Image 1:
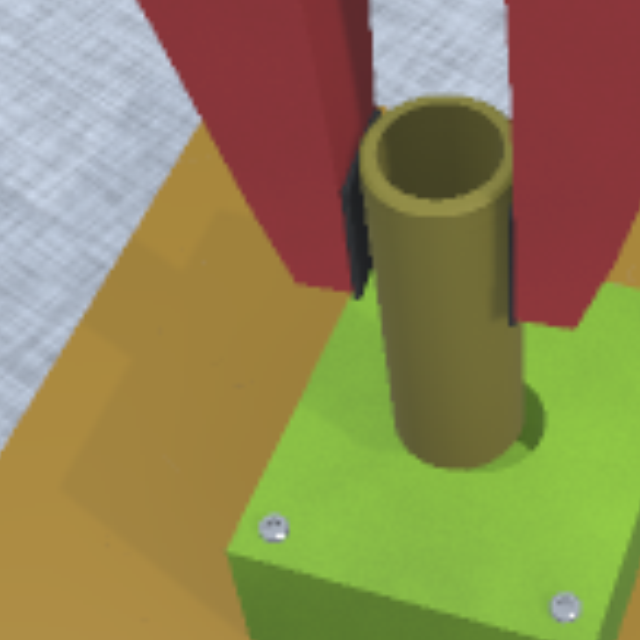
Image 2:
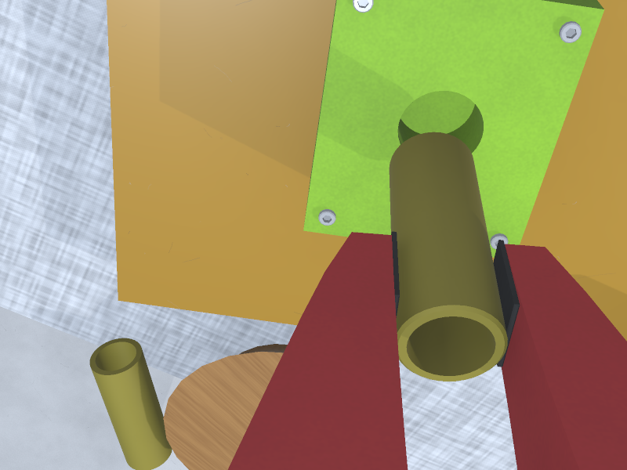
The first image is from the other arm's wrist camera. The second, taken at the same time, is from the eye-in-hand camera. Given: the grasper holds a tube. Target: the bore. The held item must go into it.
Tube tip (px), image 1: (458, 414)
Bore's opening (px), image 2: (440, 130)
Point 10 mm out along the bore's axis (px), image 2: (443, 150)
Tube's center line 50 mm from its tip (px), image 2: (448, 328)

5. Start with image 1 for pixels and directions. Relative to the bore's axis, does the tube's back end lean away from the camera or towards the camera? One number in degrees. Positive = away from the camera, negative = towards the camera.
-3.9

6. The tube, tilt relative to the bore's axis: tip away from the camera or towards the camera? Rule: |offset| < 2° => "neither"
Away
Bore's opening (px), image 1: (481, 419)
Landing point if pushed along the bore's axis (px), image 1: (460, 447)
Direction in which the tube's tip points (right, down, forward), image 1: [0.08, 0.50, 0.86]
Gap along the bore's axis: 8 mm
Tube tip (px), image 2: (431, 168)

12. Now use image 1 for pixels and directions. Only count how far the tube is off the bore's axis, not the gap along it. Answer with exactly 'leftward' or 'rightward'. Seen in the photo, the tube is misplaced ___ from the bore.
leftward
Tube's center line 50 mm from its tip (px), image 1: (441, 176)
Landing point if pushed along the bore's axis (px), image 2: (429, 151)
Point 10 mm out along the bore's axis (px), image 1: (480, 377)

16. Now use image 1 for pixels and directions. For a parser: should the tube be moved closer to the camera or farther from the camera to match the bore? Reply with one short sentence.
It should be moved farther from the camera.

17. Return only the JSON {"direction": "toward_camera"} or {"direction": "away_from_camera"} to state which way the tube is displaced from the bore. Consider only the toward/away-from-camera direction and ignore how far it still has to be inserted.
{"direction": "toward_camera"}
